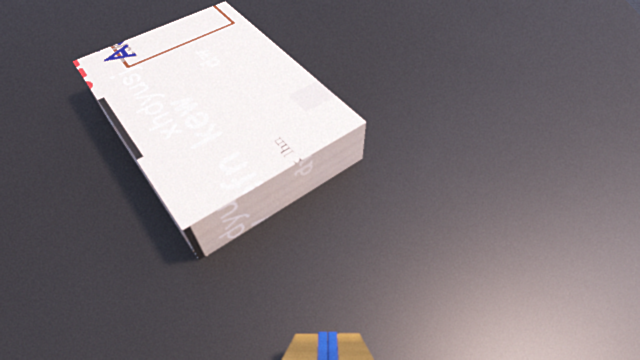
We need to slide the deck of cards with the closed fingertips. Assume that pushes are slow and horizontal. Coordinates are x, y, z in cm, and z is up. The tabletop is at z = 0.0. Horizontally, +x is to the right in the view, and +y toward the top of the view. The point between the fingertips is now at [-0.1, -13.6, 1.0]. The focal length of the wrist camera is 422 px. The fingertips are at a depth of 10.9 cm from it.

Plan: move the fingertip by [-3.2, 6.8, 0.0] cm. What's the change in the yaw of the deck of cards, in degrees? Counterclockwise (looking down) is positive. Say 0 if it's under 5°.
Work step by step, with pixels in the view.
The push goes from [327, 345] to [235, 148].
In the view, it goes mostly up.
The center of mass is at [214, 108].
The push's line passes through the center of mass.
Pushing up, through the center of mass, slides it with almost no turn.
Answer: 0

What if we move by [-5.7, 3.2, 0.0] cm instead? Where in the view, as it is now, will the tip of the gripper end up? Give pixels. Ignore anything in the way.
[139, 237]

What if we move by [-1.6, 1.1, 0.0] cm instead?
[269, 304]
